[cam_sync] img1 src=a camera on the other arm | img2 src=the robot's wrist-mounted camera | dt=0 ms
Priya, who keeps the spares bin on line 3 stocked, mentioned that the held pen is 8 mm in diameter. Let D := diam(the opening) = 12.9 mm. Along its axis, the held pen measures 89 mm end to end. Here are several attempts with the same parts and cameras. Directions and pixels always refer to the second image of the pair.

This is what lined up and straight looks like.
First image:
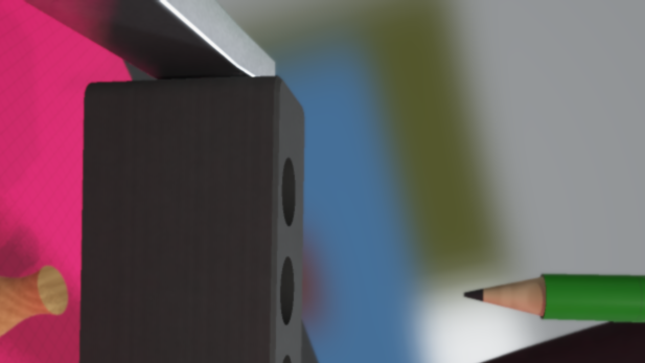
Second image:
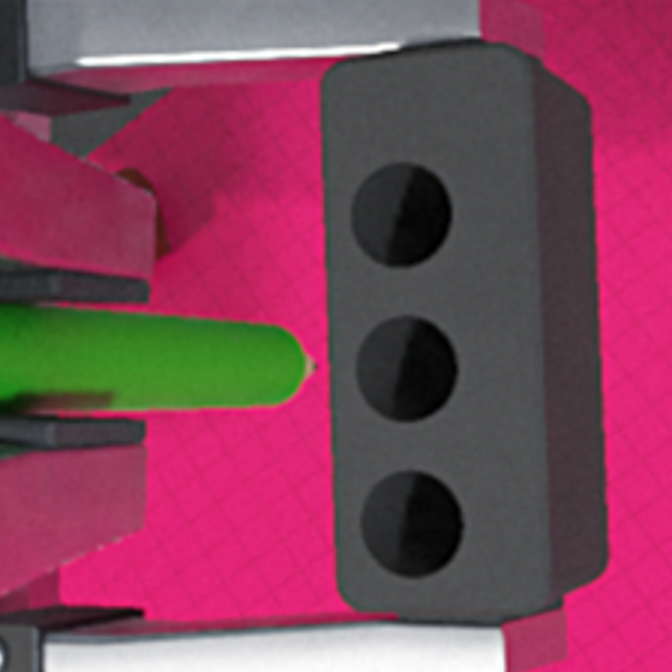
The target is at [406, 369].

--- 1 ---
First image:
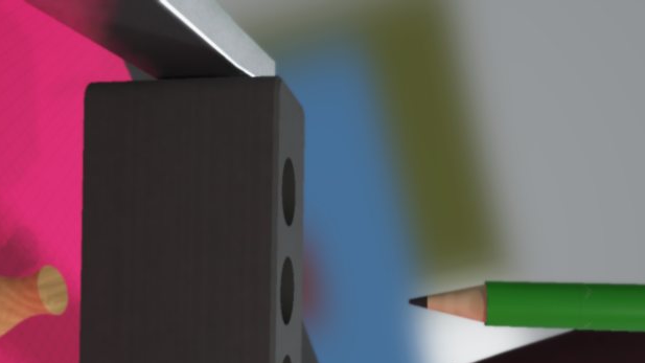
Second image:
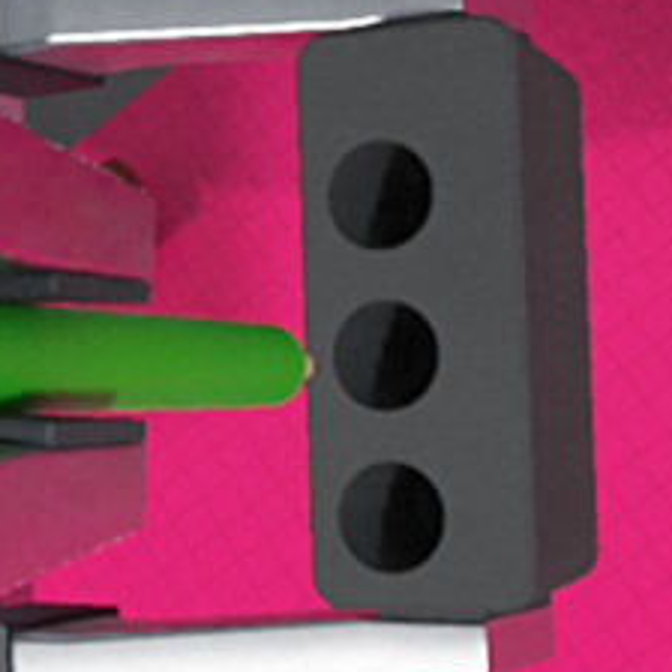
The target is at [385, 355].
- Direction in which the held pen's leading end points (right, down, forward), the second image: [0.37, 0.04, 0.93]
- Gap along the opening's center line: 22.4 mm

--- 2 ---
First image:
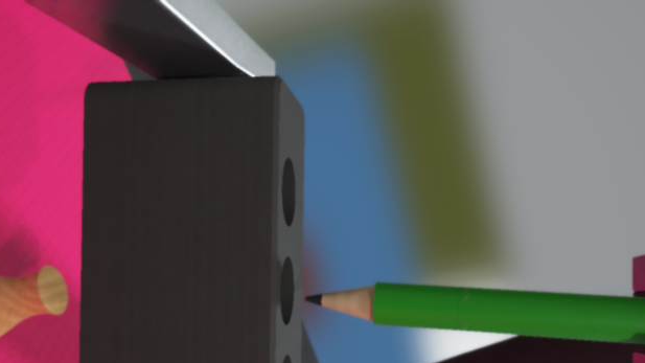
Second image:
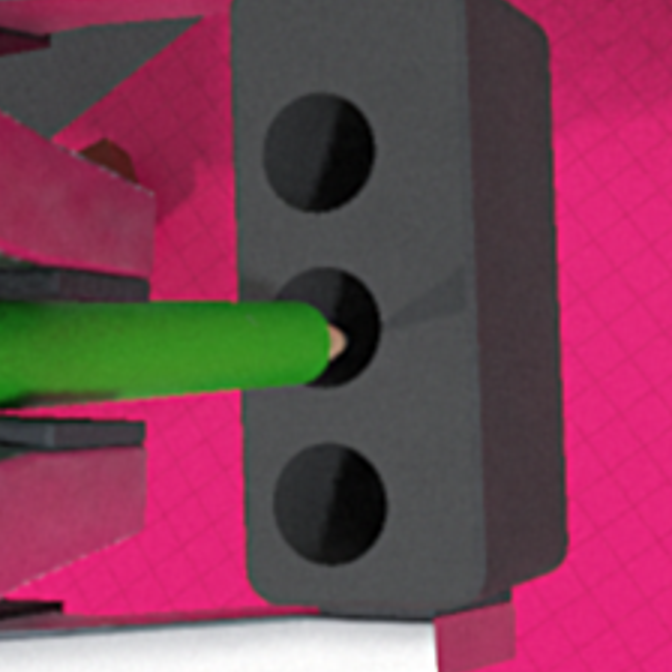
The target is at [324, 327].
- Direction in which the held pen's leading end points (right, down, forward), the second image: [0.42, 0.00, 0.91]
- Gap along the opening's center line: 2.9 mm

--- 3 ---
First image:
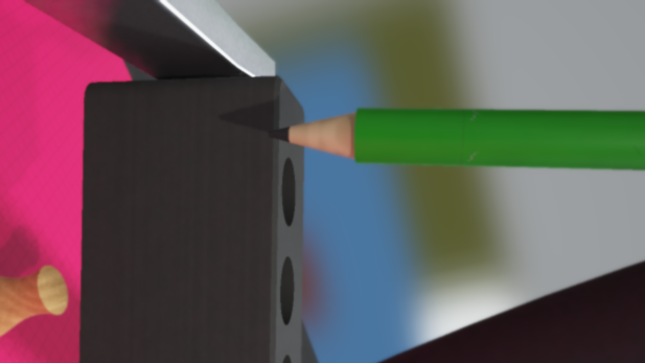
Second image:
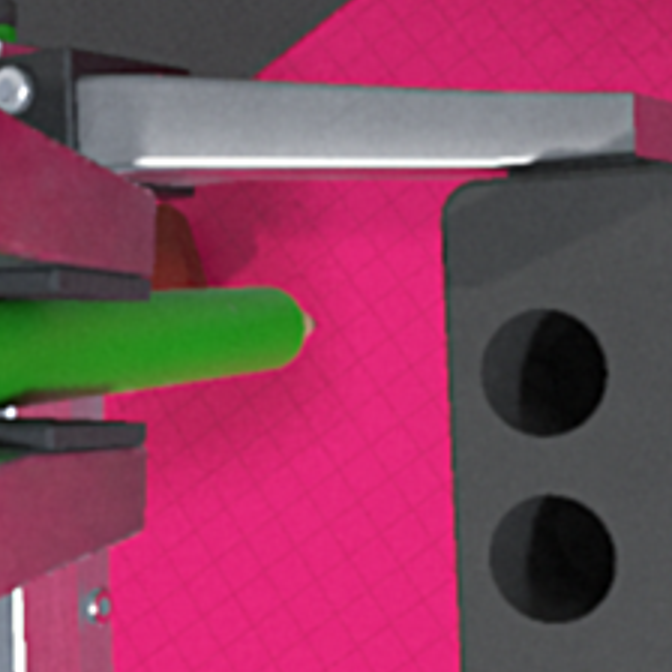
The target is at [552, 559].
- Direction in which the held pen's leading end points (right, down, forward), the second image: [0.37, -0.03, 0.93]
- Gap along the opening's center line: 1.5 mm

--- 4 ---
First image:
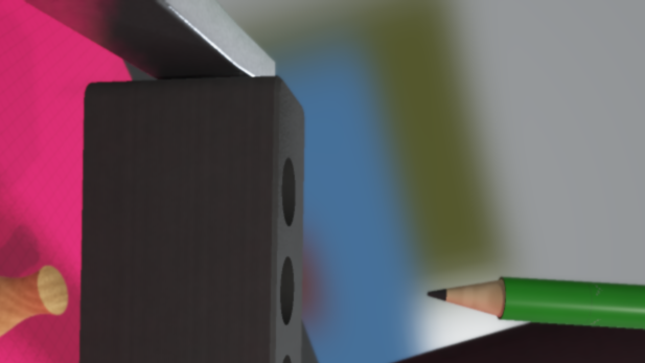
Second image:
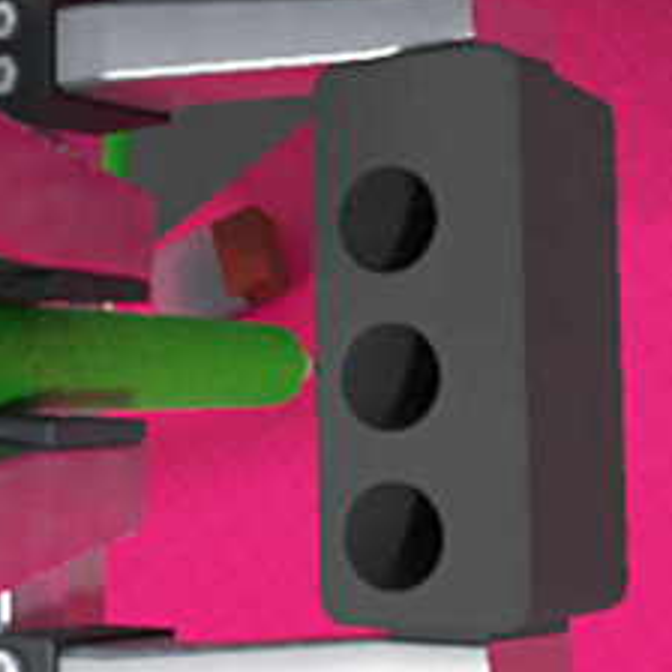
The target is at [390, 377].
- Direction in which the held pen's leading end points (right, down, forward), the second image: [0.37, 0.04, 0.93]
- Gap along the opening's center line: 25.8 mm
